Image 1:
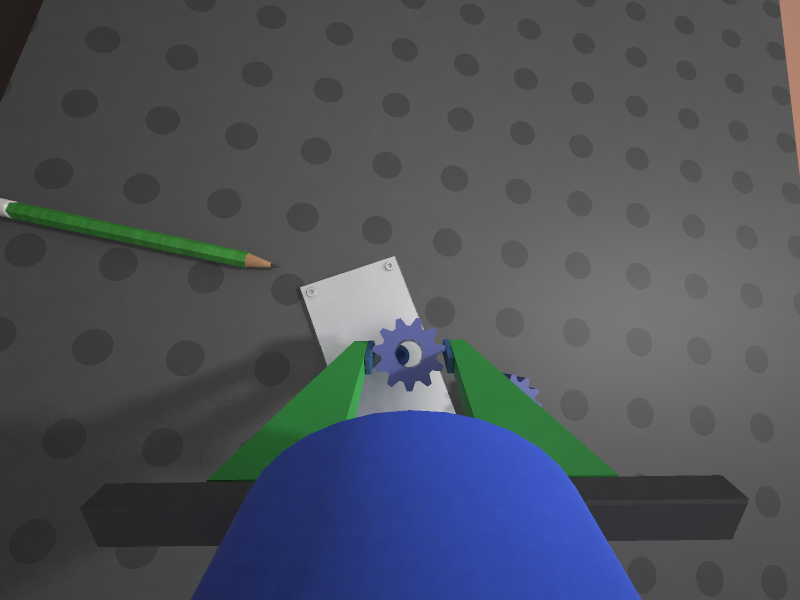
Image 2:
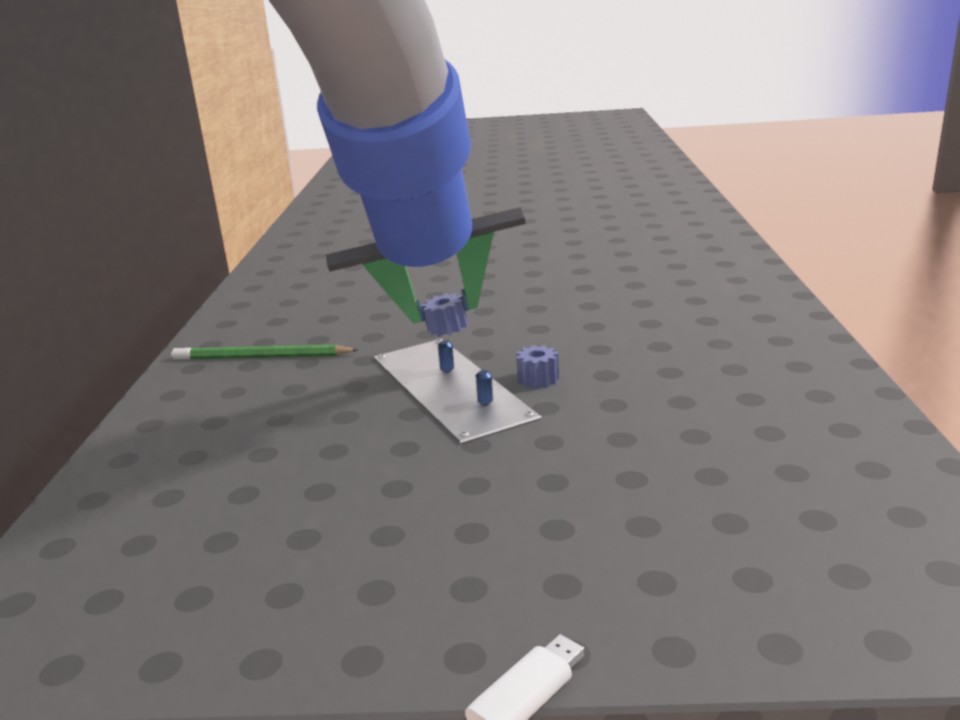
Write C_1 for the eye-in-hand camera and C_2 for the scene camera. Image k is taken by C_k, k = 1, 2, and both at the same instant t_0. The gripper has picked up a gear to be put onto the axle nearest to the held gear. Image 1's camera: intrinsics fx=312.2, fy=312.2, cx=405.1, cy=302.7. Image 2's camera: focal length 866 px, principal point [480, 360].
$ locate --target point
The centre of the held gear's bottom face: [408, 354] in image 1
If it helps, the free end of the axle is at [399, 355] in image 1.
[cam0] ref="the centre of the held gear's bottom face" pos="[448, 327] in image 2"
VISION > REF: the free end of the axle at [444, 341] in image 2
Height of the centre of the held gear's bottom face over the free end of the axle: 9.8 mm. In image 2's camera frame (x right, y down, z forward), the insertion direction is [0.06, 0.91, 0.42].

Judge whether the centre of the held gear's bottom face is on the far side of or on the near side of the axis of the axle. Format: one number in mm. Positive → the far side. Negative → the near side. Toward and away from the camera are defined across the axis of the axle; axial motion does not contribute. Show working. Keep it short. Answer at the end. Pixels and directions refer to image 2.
Leading end at [448, 327], axle at [444, 341]
Gap along the axis ≈ 9.8 mm
Pushed straight on, it lands at [449, 340]
Its miss has a component of 0.5 px to the far side
Scale that way ≈ 0.59 px/mm
Offset = 0.5 / 0.59 = 0.8 mm
Answer: 0.8
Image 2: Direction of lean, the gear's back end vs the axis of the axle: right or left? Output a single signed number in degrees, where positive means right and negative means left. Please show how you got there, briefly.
Leading end at [448, 327]
10 mm back along its center line: [444, 314]
If it were straight, that would be at [447, 313]
The difference has a component of 2.2 px left
At about 1.5 px/mm, that's 2.2 / 1.5 = 1.5 mm
Its back end leans asin(1.5 / 10) = 9° that way, so its leading end points right
Answer: -9
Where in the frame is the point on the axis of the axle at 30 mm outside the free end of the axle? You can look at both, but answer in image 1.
[408, 355]
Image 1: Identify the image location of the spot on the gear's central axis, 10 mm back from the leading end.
[408, 353]
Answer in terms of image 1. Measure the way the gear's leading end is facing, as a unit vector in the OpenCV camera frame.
[0.01, 0.17, 0.99]
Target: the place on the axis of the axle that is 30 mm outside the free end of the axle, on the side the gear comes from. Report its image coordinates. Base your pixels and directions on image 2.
[441, 300]
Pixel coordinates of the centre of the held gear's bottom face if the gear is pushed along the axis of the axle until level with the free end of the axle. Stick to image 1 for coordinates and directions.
[405, 354]
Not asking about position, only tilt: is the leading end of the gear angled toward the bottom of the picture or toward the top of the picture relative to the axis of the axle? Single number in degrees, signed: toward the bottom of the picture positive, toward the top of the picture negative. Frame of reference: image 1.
0
